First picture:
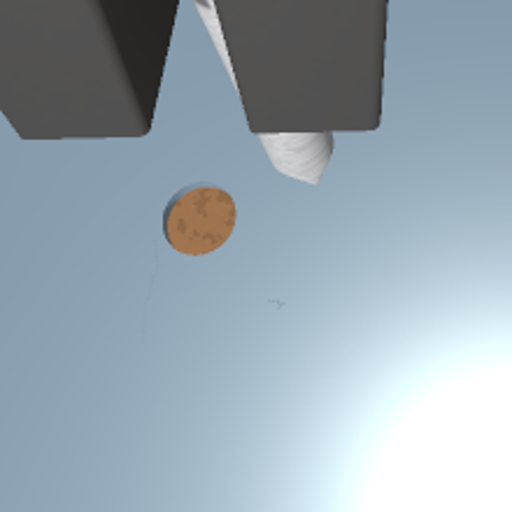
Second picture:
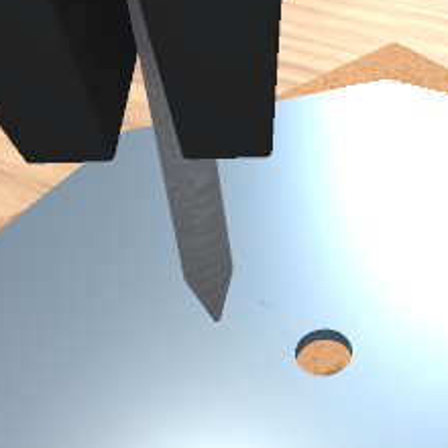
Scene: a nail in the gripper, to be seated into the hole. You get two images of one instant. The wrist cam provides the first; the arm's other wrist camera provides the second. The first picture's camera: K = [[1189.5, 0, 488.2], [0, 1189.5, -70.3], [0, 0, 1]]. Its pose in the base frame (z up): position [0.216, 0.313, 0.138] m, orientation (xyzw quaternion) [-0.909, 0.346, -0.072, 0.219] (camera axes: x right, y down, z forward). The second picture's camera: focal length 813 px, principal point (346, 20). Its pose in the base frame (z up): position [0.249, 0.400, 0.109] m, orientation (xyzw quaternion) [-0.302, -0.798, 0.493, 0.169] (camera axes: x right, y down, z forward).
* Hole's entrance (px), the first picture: (199, 218)
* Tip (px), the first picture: (315, 180)
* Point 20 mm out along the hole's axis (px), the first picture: (132, 152)
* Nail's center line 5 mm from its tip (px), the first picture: (305, 157)
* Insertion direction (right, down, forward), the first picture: [0.02, 0.45, 0.89]
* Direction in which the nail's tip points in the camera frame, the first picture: [0.02, 0.53, 0.85]
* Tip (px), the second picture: (217, 318)
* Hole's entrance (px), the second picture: (323, 351)
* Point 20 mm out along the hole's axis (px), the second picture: (315, 209)
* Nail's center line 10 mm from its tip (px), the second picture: (205, 252)
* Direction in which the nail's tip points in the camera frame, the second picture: [0.03, 0.85, 0.53]
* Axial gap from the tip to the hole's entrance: 6.7 mm
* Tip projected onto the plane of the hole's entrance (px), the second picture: (223, 363)
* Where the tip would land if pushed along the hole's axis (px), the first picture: (326, 200)
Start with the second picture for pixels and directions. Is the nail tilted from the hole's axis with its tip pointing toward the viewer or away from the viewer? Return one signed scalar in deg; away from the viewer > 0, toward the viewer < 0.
5
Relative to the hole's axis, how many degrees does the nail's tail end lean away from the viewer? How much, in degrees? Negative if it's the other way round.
-5
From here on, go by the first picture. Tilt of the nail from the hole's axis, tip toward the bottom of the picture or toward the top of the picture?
Down
